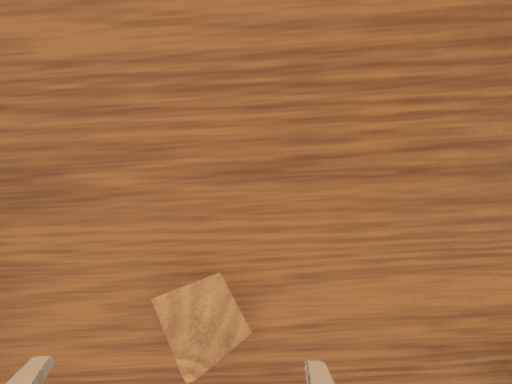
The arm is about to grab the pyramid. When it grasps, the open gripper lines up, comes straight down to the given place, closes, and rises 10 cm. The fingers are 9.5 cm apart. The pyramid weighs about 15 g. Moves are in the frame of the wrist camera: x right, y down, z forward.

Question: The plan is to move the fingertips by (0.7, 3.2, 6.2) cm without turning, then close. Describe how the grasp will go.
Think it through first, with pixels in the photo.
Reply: Open fingertips: (120, 378) and (305, 381)
Their height above the table: 1.2 cm
Way in: clear.
Between the pads: nothing. They close 0.9 cm to the side of it.
Answer: The fingers miss it, and close on air.

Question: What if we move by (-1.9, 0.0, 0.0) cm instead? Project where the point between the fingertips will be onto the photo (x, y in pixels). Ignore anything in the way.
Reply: (128, 361)

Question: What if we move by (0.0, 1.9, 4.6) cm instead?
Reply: (195, 366)

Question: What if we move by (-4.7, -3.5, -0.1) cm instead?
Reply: (53, 270)

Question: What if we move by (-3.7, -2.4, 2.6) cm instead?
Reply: (104, 284)

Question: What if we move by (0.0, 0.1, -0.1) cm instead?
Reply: (178, 366)
